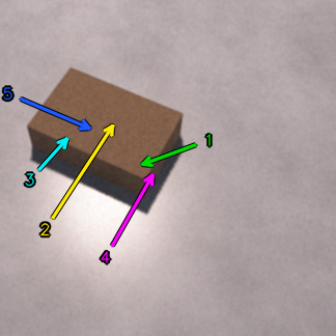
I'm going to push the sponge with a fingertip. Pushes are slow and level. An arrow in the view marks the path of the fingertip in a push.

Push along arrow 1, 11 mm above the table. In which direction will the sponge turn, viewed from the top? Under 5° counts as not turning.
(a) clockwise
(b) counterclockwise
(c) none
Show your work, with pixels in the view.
The push goes from [195, 145] to [142, 164].
In the view, it goes mostly left.
The center of mass is at [106, 129].
The push's line passes below the center of mass.
Pushing left, below the center of mass, turns it clockwise.
Answer: a
